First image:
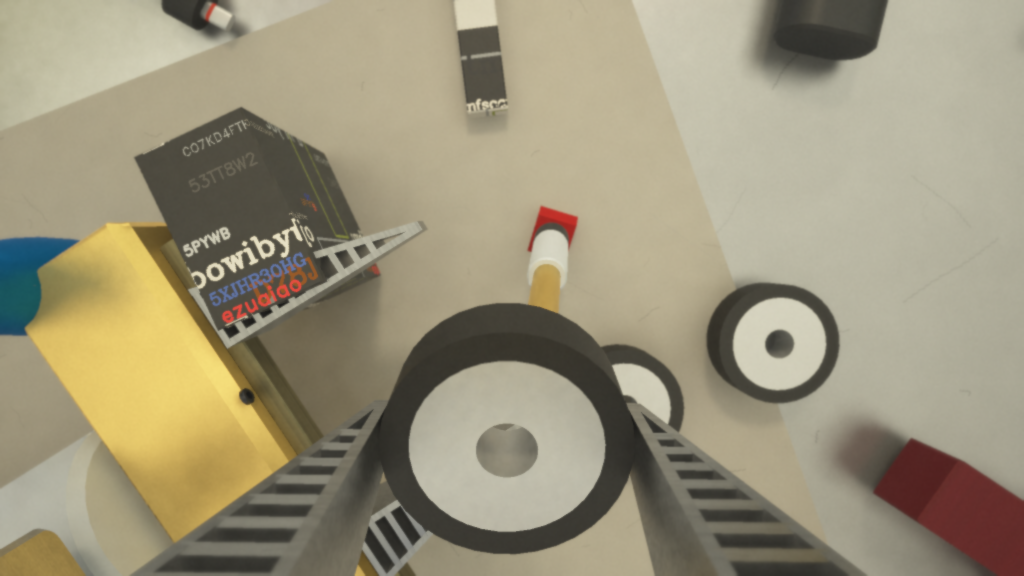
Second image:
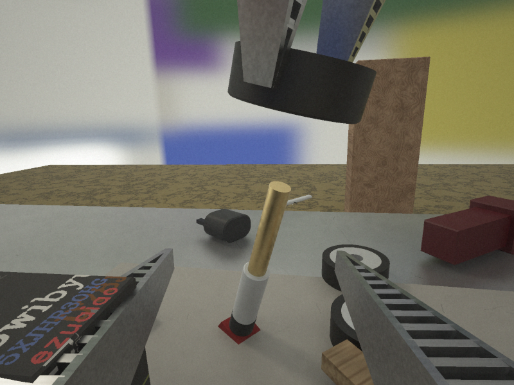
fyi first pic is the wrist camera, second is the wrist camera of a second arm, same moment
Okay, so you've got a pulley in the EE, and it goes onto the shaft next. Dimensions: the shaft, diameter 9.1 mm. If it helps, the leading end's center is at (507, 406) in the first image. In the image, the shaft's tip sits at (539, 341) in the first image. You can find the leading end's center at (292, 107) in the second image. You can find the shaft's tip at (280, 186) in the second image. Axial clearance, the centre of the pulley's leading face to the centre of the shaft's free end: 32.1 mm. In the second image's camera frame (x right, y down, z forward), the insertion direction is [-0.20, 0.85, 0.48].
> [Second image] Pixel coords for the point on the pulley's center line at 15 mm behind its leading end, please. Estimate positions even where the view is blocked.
(304, 60)
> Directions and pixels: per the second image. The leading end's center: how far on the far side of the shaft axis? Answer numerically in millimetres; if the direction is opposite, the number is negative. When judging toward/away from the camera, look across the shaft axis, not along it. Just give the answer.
-3.7
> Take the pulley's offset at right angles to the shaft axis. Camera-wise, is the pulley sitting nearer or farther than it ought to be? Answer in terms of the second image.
nearer
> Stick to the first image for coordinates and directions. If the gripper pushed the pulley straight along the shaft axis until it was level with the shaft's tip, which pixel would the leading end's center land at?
(521, 335)
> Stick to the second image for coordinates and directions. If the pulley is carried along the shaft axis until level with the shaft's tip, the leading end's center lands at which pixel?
(271, 188)
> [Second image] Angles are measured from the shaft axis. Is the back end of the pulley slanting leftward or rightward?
It slants leftward.
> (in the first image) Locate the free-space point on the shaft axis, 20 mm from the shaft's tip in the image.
(534, 382)
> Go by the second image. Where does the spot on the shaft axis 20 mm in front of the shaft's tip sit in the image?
(293, 140)
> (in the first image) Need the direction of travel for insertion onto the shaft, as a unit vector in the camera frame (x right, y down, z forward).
[0.10, -0.37, 0.92]
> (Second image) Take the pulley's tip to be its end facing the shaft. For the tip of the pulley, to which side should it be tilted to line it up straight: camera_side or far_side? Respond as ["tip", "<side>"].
["tip", "far_side"]
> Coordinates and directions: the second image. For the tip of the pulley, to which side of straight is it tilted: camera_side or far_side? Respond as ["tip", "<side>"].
["tip", "camera_side"]
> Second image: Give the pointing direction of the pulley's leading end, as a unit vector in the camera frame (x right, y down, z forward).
[-0.20, 0.91, 0.37]
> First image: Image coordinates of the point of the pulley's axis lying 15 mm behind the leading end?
(507, 448)
